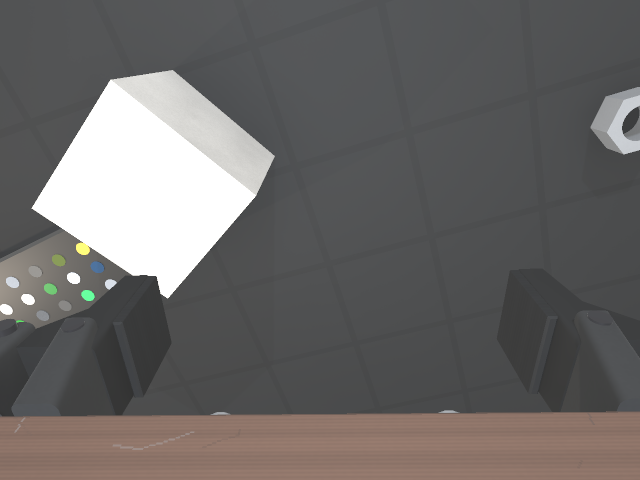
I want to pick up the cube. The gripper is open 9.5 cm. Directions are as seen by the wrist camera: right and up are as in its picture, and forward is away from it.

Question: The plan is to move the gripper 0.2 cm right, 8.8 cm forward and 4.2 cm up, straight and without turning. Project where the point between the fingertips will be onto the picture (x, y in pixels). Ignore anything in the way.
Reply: (329, 194)

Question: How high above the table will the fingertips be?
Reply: 1.4 cm

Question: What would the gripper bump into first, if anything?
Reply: The cube
